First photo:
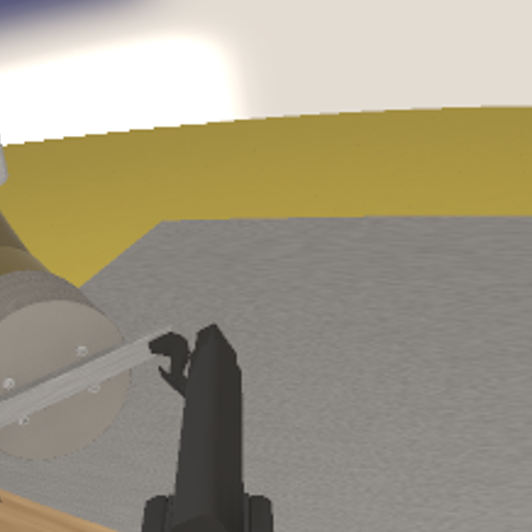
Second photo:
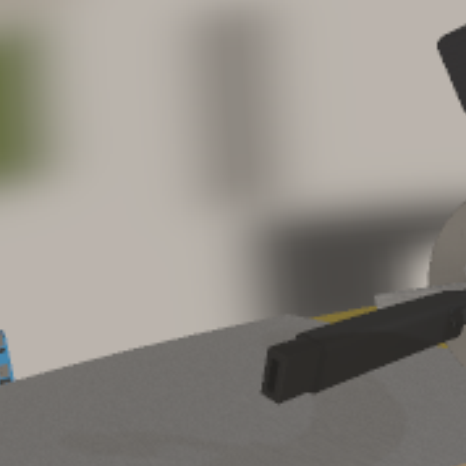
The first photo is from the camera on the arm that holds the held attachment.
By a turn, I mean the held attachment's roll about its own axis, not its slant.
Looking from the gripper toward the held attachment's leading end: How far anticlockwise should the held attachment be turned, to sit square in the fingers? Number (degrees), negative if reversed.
-30
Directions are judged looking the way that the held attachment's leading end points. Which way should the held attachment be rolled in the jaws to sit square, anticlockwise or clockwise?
Clockwise
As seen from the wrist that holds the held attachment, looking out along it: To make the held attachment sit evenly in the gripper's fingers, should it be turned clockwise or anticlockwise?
Clockwise
